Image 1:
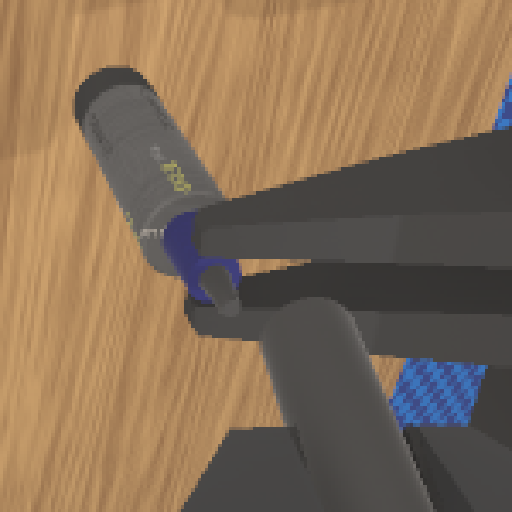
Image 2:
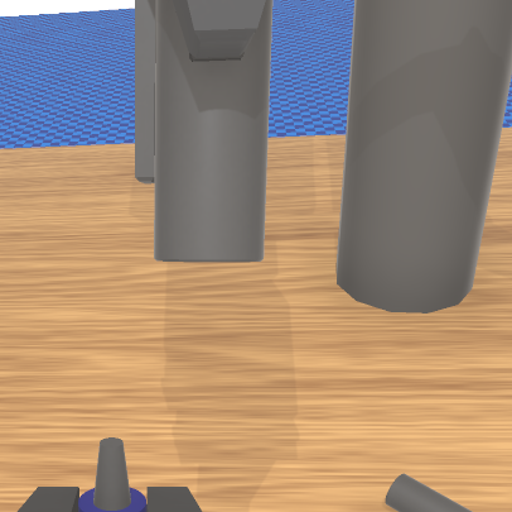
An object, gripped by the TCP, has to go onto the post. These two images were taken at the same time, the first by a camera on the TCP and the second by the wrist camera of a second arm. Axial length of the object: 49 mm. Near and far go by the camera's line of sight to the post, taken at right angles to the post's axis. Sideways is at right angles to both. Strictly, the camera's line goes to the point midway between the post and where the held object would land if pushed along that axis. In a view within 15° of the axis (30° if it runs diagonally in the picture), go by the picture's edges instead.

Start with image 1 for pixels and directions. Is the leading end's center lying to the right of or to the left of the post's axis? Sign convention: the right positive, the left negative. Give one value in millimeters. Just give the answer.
7.9

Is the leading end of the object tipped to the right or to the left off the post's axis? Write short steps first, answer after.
Leading end at [307, 336]
30 mm back along its center line: [360, 479]
If it were straight, that would be at [392, 477]
The difference has a component of 29.8 px to the left
At about 8.04 px/mm, that's 29.8 / 8.04 = 3.7 mm
Its tail end leans asin(3.7 / 30) = 7° that way, so its leading end points to the right
Final answer: Right

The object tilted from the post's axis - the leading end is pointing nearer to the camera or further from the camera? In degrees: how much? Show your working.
If it were straight, the object would be seen about 43° from end-on
It's seen about 39° from end-on
Its tail end leans 43 - 39 = 4° nearer to the camera, so its leading end points further from the camera
Final answer: Further, 4°

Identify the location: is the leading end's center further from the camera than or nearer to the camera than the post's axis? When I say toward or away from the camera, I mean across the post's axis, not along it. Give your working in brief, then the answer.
Image 1: leading end at [307, 336], post at [231, 308]
Image 2: leading end at [208, 260], post at [111, 442]
Let g be the gap along the axis, d the offset away from image 1's camera, and s the offset to the right in image 1
s ≈ 7.9 mm
In image 1 it looks 8.8 mm out along the axis: 0.64 g + 0.76 d - 0.03 s = 8.8
In image 2 it looks 23.0 mm out along the axis: 0.91 g - 0.2 d - 0.36 s = 23.0
Solving: g = 26.2 mm, d = -10.1 mm
Final answer: Nearer
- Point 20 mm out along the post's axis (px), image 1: [272, 381]
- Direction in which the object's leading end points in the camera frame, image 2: [0.00, 0.98, 0.19]
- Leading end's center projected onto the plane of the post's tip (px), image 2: [202, 446]
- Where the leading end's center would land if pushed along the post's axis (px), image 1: [247, 242]
